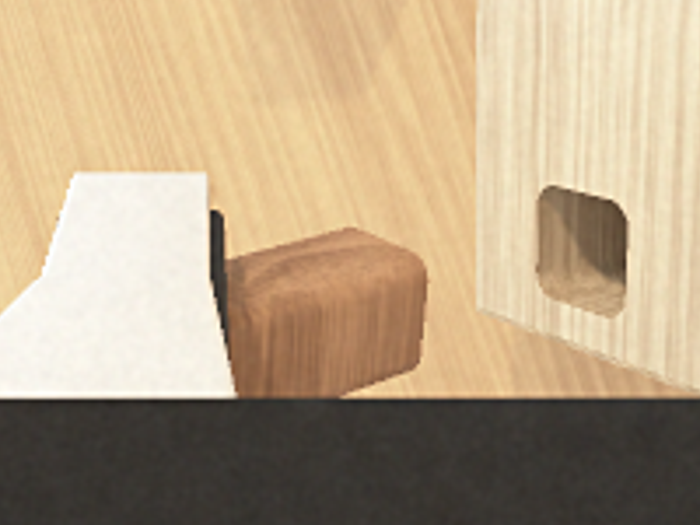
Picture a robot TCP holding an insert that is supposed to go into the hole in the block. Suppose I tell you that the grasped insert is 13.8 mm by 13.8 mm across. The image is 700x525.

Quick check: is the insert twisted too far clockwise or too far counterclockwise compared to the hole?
clockwise
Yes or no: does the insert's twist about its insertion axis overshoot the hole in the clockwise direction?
Yes
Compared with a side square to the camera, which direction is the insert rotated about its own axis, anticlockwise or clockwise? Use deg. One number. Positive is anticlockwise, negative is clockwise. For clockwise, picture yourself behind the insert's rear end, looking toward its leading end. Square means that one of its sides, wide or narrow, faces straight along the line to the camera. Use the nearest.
-31
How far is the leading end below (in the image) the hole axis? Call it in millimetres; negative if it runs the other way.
-1
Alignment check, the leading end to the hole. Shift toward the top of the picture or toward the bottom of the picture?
down
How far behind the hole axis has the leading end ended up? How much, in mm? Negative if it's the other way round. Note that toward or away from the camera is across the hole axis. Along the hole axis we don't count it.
-1
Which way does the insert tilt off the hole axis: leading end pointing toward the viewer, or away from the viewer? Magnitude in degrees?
away, 6°
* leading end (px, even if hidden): (381, 297)
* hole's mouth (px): (580, 251)
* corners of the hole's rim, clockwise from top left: (537, 181), (629, 204), (624, 324), (535, 293)
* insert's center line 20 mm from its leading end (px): (238, 342)
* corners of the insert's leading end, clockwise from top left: (344, 224), (429, 260), (419, 372), (337, 330)
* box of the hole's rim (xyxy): [535, 181, 629, 324]
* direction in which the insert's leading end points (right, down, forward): [0.79, -0.22, 0.57]
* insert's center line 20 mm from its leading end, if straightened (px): (225, 339)
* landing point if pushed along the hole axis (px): (583, 242)
